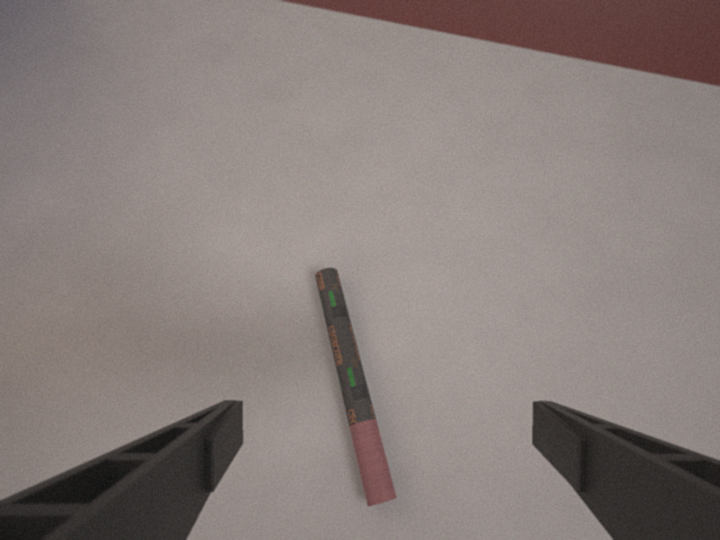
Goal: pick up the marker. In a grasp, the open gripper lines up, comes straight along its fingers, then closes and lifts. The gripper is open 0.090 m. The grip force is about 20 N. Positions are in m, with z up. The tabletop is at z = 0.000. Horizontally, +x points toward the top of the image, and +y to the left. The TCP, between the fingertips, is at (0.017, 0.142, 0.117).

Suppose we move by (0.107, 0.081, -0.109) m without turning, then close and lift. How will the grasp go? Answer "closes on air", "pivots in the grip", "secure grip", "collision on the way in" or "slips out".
collision on the way in

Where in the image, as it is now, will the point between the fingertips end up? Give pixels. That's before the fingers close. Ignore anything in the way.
(252, 276)
